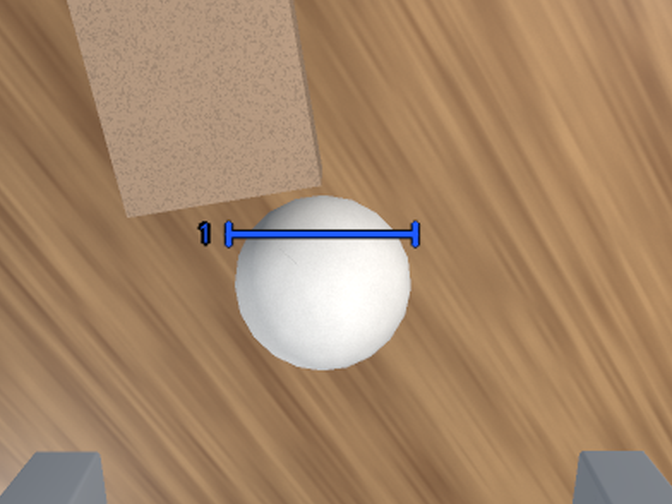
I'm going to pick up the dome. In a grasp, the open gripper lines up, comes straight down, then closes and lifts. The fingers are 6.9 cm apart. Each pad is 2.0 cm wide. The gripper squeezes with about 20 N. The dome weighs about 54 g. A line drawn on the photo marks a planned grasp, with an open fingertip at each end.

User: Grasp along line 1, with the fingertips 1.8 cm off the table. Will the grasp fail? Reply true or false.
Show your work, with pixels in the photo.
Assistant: Open fingertips: [228, 234] and [415, 234]
Way in: clear.
The fingers overlap it by 1.4 cm from their tips.
They meet a corner or a slope.
That's too steep for friction to hold.
Answer: true
